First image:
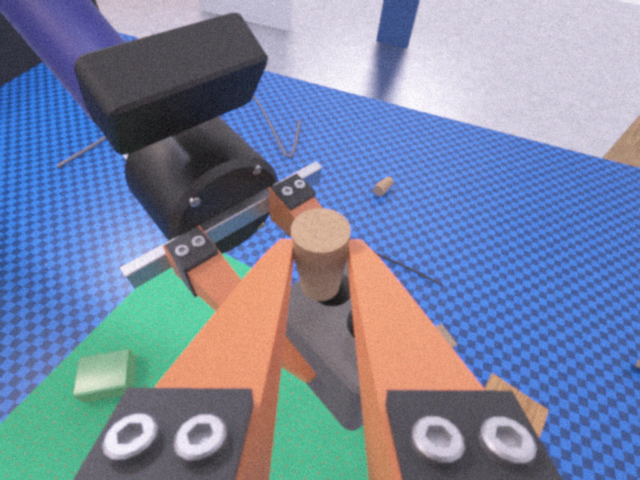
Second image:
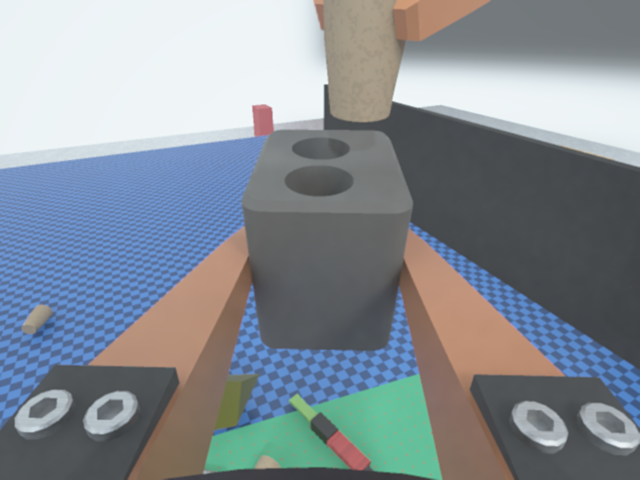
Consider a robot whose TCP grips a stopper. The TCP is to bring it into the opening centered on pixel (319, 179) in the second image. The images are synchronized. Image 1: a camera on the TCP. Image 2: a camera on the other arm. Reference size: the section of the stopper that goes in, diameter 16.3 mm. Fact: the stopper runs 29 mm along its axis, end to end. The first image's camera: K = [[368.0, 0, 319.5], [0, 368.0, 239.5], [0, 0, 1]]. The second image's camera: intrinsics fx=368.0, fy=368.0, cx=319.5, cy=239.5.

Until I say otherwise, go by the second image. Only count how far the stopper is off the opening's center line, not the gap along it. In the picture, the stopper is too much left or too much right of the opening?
Too much right

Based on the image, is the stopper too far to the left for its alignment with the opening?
No

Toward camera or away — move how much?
4 mm toward the camera.

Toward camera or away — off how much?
4 mm away from the camera.

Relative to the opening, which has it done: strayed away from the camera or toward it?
away
